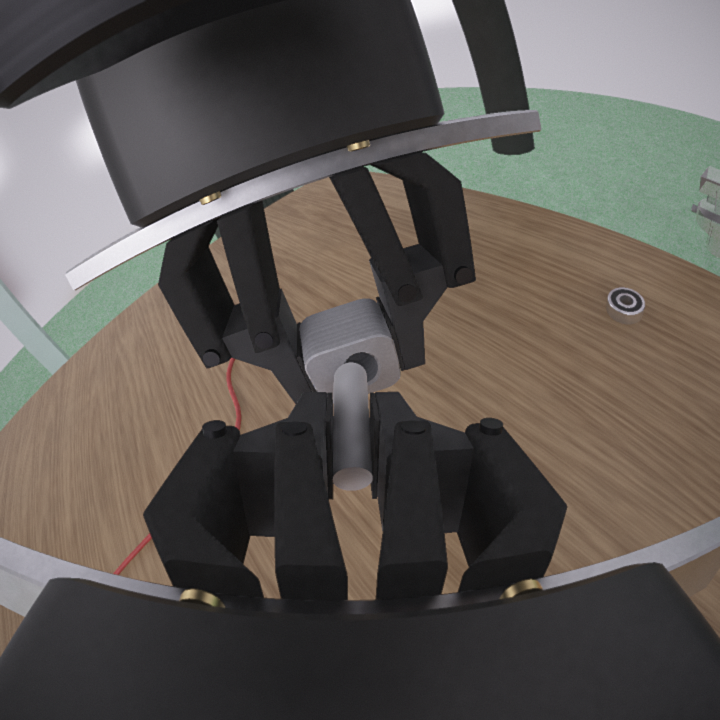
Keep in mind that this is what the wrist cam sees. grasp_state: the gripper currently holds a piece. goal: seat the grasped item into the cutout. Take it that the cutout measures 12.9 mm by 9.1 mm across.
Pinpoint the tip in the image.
(350, 378)
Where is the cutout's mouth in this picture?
(362, 370)
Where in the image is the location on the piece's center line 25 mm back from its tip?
(352, 460)
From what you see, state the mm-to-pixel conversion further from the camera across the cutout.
2.4
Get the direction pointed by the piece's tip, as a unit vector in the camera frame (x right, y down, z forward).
[-0.03, -0.73, 0.68]
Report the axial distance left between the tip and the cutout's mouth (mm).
1.3 mm
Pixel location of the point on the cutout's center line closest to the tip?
(363, 373)
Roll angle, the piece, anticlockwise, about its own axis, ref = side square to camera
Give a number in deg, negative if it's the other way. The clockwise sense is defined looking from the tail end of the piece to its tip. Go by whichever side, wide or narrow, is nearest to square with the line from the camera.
-4
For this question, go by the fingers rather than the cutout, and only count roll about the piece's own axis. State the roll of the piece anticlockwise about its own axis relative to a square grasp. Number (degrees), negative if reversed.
-3
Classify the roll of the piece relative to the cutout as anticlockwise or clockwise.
Clockwise
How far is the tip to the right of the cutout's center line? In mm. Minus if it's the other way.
-3.7
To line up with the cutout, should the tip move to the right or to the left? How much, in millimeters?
Right, 3.7 mm
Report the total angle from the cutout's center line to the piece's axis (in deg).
10 degrees
